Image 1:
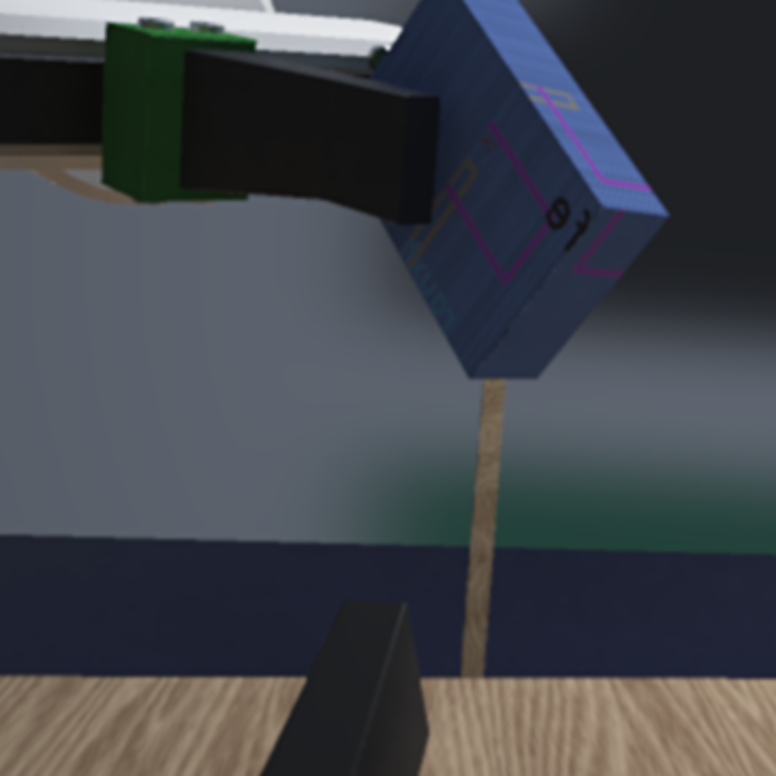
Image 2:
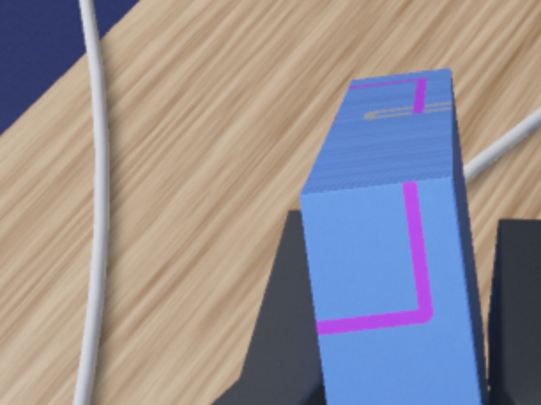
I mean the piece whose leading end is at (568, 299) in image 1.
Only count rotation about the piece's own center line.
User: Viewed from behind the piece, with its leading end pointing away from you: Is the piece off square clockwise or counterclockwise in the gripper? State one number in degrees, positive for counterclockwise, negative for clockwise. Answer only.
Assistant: 10

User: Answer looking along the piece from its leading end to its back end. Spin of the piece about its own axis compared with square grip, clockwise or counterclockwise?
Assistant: clockwise
